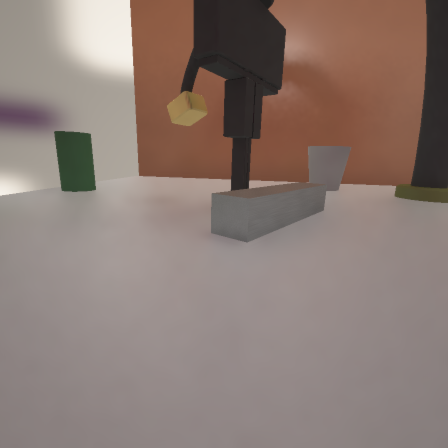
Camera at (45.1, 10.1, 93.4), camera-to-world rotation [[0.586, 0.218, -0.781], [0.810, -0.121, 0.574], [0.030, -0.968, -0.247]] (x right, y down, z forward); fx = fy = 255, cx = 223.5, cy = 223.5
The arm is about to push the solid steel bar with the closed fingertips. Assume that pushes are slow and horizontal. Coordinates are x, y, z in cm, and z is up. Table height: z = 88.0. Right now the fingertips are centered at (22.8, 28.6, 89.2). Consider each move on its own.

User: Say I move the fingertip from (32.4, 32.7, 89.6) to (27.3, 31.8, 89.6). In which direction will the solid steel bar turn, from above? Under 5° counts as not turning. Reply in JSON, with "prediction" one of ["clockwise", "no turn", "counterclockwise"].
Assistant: {"prediction": "counterclockwise"}

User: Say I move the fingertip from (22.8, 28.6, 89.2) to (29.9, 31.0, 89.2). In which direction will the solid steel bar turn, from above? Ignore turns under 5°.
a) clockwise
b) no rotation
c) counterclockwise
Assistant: a

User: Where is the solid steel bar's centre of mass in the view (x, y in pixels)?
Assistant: (280, 203)
